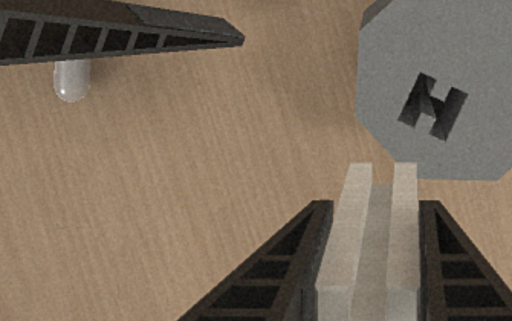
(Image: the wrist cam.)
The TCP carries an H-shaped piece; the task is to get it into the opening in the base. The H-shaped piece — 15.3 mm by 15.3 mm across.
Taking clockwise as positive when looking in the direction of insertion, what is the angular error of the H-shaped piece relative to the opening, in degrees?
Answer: -24.5°
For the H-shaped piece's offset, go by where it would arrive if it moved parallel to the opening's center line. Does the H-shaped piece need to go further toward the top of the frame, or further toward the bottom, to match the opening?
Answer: Further toward the top
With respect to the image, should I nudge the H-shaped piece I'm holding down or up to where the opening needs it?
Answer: up
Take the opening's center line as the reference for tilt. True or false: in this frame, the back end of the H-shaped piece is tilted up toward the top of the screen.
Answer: True
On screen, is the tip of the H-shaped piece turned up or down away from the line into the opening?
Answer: down
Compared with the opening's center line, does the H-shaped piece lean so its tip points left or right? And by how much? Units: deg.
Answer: Right, 2.0 deg
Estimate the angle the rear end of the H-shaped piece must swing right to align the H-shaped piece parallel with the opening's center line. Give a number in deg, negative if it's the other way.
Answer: 2.0
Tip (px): (383, 194)
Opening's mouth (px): (432, 107)
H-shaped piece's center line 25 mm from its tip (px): (378, 234)
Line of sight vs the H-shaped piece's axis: 17.6 deg
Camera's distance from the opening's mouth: 22.7 cm
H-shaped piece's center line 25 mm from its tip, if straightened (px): (383, 238)
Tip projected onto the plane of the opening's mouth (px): (382, 140)
